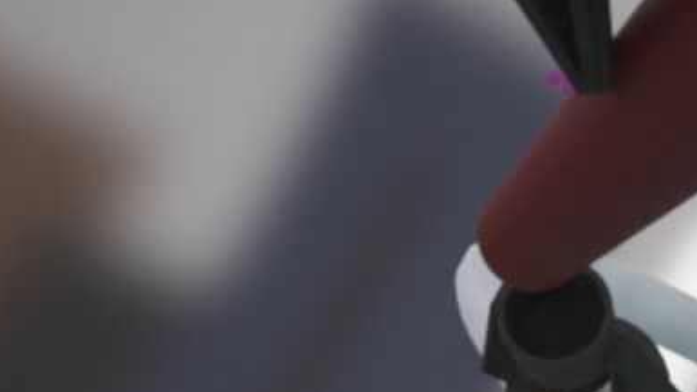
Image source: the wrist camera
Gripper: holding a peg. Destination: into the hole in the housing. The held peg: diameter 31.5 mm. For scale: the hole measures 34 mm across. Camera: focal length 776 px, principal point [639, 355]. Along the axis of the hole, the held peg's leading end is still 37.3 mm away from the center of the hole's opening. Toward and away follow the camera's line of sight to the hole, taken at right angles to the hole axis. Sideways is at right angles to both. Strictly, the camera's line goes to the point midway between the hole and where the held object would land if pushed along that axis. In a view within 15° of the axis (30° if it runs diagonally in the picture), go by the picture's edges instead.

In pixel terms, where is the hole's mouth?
[554, 310]
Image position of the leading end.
[530, 239]
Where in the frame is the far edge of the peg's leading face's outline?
[515, 187]
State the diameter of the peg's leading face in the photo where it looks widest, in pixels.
110 px
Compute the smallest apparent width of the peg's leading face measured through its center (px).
99 px
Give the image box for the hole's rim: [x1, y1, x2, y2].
[503, 262, 604, 359]
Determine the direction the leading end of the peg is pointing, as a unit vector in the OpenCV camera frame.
[-0.41, 0.13, 0.90]
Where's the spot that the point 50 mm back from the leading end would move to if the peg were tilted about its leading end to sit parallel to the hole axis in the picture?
[496, 150]
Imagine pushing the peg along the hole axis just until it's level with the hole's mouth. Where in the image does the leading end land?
[548, 283]
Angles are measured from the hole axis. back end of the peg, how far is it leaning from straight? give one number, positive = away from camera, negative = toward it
-16.3°
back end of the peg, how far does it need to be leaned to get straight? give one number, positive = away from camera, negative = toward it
+16.3°
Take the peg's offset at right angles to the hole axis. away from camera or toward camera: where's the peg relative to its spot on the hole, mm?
away from camera, 9.6 mm
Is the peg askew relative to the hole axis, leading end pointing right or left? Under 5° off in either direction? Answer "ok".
Left
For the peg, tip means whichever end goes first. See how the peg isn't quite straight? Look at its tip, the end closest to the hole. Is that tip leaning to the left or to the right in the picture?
Left
